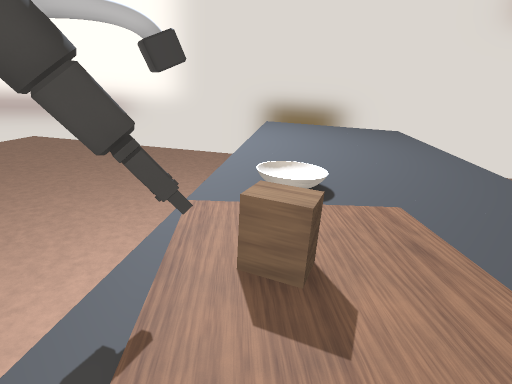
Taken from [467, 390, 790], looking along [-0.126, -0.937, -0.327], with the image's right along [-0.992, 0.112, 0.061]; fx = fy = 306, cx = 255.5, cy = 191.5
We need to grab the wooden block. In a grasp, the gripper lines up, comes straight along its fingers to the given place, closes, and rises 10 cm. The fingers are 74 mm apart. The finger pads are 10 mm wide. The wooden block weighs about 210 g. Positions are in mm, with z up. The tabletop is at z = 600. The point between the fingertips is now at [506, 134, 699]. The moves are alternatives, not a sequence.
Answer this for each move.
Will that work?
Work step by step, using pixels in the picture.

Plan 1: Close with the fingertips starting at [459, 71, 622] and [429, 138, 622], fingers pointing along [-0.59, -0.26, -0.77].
Open fingertips: [223, 237] and [255, 270]
Their height above the table: 22 mm
Way in: clear.
The fingers overlap it by 4 mm from their tips.
They meet a corner or a slope.
That's too steep for friction to hold.
Answer: No.

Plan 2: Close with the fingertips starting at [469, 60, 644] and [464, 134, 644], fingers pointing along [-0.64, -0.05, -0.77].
Open fingertips: [214, 215] and [219, 247]
Their height above the table: 44 mm
Way in: clear.
Between the pads: nothing. They close 24 mm to the side of it.
Answer: No.

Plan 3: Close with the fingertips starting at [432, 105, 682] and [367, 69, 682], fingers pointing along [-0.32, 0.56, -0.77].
Open fingertips: [252, 199] and [305, 189]
Their height above the table: 82 mm
Way in: a finger hits the wooden block at [242, 192].
Answer: No.
